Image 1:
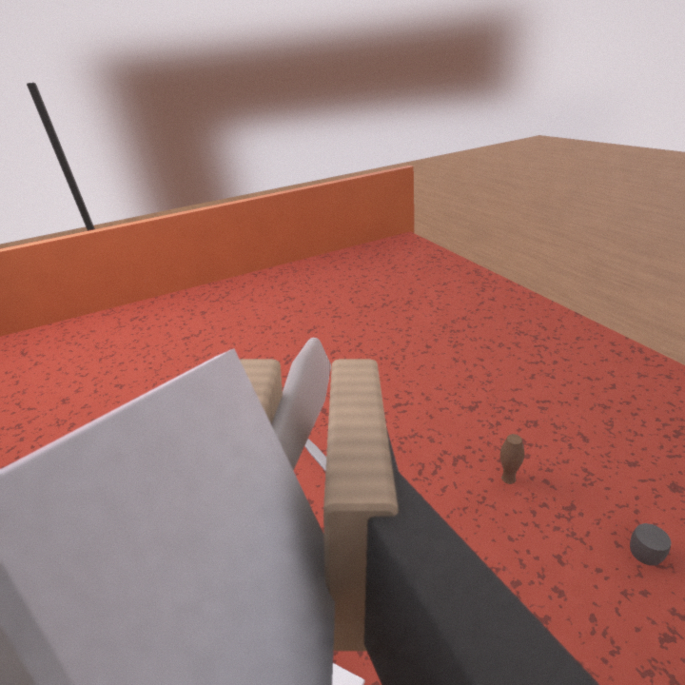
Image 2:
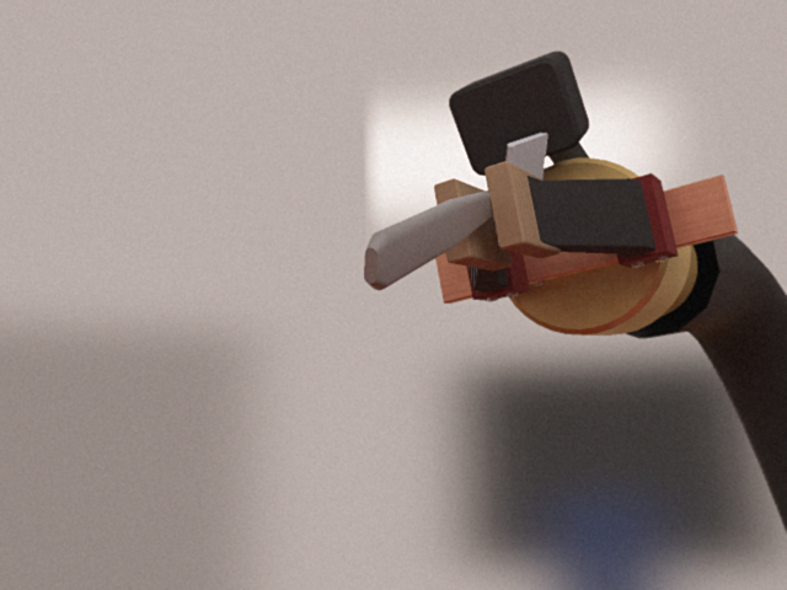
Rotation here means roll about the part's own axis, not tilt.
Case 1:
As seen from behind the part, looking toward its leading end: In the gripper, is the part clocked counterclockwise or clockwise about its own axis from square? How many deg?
24° counterclockwise
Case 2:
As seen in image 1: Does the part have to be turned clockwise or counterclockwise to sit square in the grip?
clockwise
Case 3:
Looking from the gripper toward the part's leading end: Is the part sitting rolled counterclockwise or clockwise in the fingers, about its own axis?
counterclockwise
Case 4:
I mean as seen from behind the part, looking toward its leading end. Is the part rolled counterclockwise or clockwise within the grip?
counterclockwise
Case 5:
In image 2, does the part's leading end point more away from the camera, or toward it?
toward
